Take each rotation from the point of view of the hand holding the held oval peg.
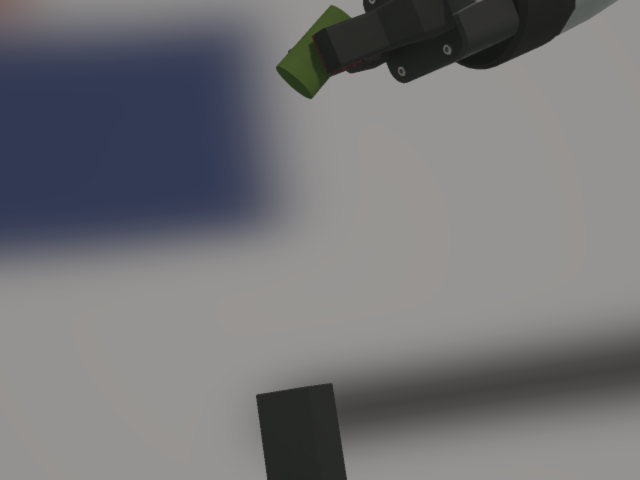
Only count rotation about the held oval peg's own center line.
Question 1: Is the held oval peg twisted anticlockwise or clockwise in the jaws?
Clockwise

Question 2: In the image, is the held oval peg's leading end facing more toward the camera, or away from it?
Toward
